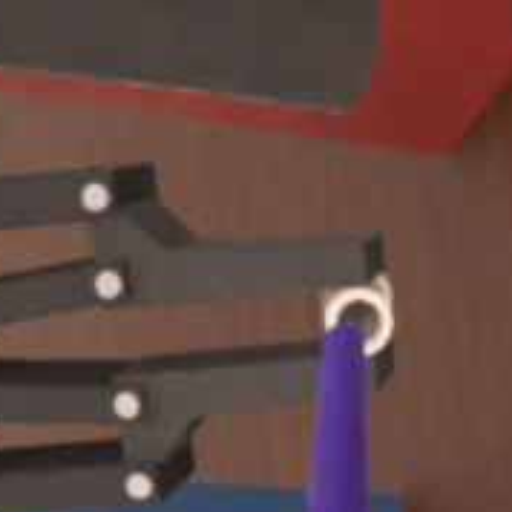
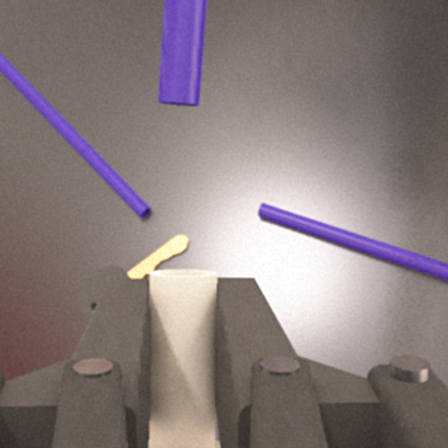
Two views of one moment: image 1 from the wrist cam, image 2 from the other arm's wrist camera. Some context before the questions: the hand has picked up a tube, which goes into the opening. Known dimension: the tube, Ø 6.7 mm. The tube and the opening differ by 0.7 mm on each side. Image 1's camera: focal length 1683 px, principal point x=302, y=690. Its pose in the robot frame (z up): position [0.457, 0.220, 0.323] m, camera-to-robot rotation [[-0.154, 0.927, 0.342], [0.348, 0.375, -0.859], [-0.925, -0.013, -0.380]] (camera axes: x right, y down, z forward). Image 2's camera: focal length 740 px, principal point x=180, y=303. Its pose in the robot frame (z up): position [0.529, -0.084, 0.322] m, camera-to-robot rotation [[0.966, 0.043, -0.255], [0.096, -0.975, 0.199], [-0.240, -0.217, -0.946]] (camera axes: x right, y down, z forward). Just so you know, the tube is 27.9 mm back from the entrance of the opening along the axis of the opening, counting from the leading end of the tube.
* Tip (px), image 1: x=343, y=343
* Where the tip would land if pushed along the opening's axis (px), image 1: x=339, y=319

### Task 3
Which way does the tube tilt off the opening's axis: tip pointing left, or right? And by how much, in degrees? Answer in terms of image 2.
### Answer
Left, 4°

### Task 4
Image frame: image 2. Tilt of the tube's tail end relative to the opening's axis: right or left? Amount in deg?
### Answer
Right, 4°
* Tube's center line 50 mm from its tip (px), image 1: x=340, y=427

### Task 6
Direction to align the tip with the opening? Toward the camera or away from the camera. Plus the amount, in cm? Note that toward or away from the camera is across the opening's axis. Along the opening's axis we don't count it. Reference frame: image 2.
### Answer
Away, 0.33 cm

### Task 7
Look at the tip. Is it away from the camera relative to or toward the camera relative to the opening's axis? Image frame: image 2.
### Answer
Toward
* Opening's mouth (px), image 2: x=183, y=273
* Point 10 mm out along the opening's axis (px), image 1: x=361, y=331
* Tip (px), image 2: x=178, y=103
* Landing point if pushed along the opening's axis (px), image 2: x=177, y=275
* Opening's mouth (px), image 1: x=359, y=322

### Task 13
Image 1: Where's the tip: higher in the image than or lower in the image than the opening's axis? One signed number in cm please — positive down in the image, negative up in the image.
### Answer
-0.06
